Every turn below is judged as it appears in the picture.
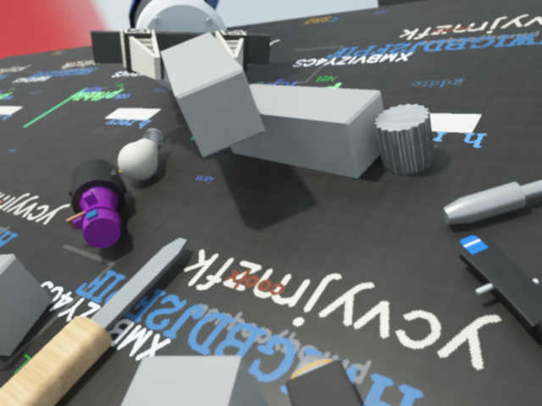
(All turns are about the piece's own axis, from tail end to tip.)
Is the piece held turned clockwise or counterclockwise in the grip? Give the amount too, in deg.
Counterclockwise, 22°

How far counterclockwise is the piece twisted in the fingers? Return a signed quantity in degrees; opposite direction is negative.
22
